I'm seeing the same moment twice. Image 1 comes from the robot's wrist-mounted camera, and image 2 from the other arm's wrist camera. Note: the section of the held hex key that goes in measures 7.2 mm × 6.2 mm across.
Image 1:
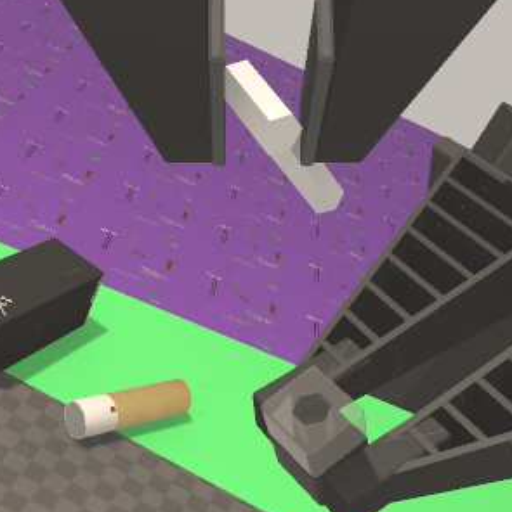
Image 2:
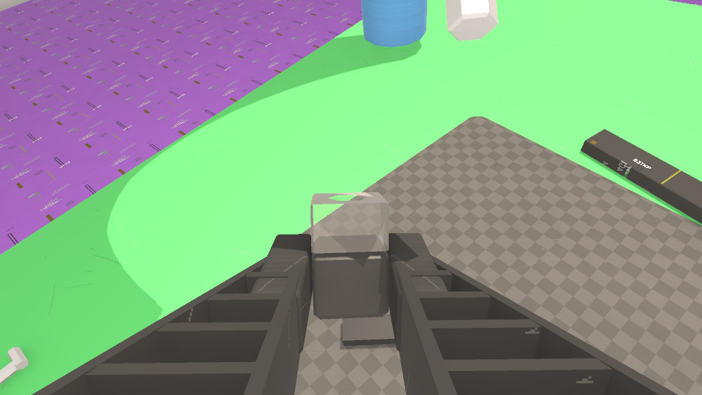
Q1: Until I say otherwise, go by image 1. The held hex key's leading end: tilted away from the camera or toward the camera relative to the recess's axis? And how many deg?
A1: 10° away

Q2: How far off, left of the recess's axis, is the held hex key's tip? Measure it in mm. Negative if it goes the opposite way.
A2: -9.3

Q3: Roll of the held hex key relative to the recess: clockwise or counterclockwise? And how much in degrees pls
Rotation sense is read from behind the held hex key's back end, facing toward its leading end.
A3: 13° clockwise

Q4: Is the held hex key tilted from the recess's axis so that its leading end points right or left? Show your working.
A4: Leading end at [326, 198]
30 mm back along its center line: [253, 101]
If it were straight, that would be at [307, 58]
The difference has a component of 61.3 px left
At about 6.54 px/mm, that's 61.3 / 6.54 = 9.4 mm
Its back end leans asin(9.4 / 30) = 18° that way, so its leading end points right
Final answer: Right

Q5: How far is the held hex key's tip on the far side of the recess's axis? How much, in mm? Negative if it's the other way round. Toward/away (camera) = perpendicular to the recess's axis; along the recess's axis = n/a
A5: 26.6

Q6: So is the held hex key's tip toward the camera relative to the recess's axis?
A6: No
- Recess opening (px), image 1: [311, 407]
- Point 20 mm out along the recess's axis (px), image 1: [298, 347]
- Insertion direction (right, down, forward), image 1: [0.19, 0.59, 0.79]
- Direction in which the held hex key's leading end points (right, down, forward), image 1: [0.47, 0.36, 0.80]
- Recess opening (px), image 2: [347, 197]
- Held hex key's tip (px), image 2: [472, 29]
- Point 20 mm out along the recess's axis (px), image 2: [346, 98]
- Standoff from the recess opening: 27.9 mm
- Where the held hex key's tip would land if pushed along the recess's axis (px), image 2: [466, 218]
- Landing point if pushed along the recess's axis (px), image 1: [339, 294]
